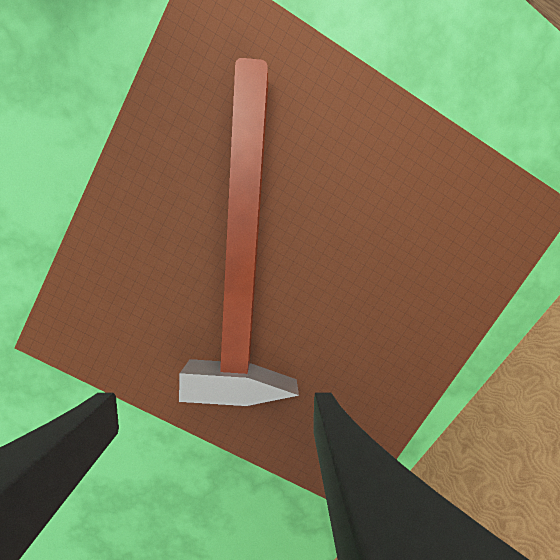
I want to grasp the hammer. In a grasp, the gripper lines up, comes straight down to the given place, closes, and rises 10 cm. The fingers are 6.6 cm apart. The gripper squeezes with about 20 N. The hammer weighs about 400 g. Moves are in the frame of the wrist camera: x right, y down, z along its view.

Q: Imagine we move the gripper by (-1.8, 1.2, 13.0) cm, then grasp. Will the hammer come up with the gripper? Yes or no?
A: Yes

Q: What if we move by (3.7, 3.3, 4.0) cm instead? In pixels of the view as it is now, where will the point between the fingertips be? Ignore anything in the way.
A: (312, 438)

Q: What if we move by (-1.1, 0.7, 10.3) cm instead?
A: (235, 350)

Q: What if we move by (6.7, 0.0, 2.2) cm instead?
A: (387, 385)

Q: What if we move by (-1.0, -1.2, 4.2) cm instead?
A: (217, 345)
